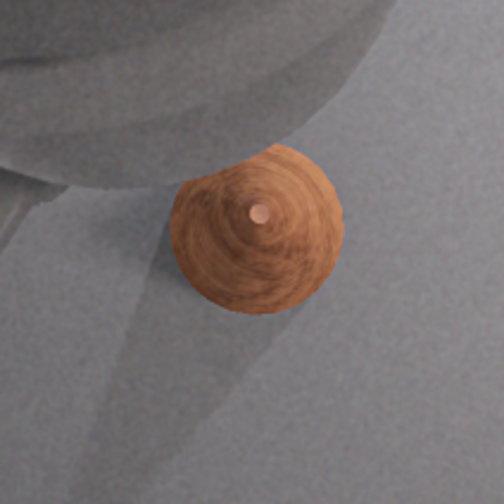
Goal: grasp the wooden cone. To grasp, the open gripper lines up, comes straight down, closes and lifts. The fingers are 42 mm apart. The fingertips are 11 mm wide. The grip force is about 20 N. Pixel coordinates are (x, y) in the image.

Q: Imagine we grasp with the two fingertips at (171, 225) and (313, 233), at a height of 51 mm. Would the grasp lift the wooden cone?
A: Yes
